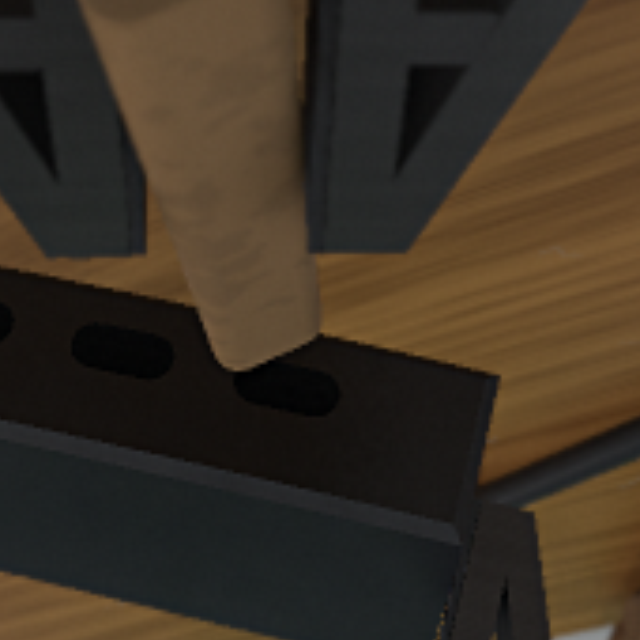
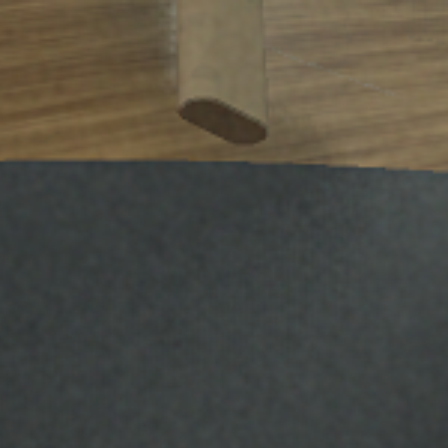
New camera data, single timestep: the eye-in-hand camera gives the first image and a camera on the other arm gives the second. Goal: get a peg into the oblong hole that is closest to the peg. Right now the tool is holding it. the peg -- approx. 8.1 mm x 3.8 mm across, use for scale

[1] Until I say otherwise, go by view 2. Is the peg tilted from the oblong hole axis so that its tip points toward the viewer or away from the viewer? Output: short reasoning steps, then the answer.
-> Tip at (224, 123)
10 mm back along its center line: (220, 24)
If it were straight, that would be at (217, 43)
The difference has a component of 21.0 px toward the viewer
At about 9.36 px/mm, that's 21.0 / 9.36 = 2.2 mm
Its rear end leans asin(2.2 / 10) = 13° that way, so its tip points away from the viewer
Final answer: Away

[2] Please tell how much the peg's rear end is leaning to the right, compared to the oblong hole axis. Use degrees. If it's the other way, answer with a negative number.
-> 2

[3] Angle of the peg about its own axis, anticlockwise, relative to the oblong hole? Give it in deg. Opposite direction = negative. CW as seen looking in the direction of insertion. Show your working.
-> Across its tip, its midline runs from (184, 104) to (262, 142)
Matched to the oblong hole, that would run from (172, 121) to (276, 125)
So it's rolled about 38° anticlockwise
Final answer: 38

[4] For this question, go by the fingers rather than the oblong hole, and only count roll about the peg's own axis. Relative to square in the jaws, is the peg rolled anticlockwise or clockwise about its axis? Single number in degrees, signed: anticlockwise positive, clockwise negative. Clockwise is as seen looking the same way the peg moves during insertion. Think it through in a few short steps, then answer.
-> Across its tip, its midline runs from (184, 104) to (262, 142)
Square in the fingers, that would run from (174, 114) to (273, 132)
So it's rolled about 23° anticlockwise
Final answer: 23

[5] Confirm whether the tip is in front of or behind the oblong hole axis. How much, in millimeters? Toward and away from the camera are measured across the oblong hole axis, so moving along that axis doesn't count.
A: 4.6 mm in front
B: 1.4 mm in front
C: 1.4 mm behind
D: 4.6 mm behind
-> B
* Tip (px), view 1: (267, 332)
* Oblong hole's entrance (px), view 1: (286, 387)
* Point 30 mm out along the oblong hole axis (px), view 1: (285, 176)
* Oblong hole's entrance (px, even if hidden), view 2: (245, 239)
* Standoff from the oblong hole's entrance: 11.1 mm
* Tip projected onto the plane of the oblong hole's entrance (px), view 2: (232, 226)
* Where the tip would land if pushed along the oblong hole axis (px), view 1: (269, 399)

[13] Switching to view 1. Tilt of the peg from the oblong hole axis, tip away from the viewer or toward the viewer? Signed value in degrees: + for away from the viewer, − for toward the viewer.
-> 13

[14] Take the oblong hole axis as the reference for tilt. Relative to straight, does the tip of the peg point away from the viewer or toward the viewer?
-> away

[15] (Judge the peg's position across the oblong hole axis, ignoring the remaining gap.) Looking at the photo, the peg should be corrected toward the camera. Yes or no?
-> No

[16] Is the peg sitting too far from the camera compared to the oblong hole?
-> No
